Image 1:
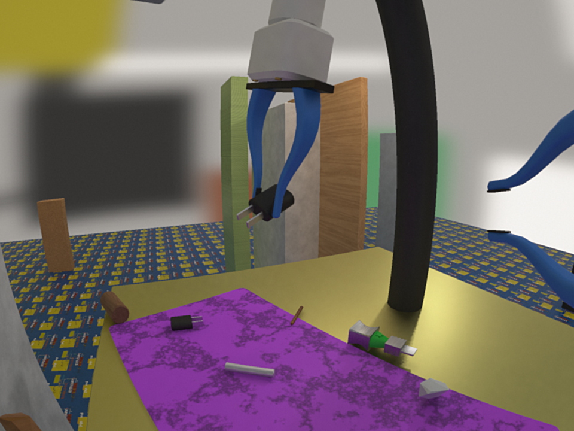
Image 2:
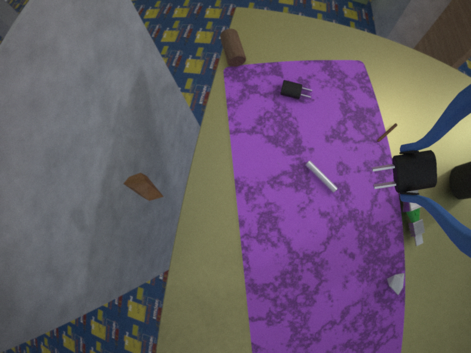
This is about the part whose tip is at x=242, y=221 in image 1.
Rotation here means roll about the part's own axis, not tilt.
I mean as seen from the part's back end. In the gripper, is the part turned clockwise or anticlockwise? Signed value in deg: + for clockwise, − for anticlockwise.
-15
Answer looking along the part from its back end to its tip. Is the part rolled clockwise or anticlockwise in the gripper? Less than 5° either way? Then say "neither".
anticlockwise
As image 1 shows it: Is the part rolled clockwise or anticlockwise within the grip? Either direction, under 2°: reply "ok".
clockwise
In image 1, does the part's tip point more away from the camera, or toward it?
toward
